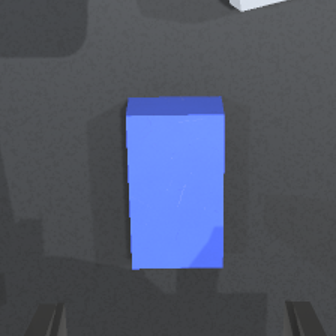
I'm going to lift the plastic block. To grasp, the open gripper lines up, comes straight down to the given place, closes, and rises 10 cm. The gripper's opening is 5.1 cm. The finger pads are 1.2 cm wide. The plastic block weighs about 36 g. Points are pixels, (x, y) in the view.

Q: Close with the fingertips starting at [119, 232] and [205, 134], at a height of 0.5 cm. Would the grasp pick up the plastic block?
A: No.
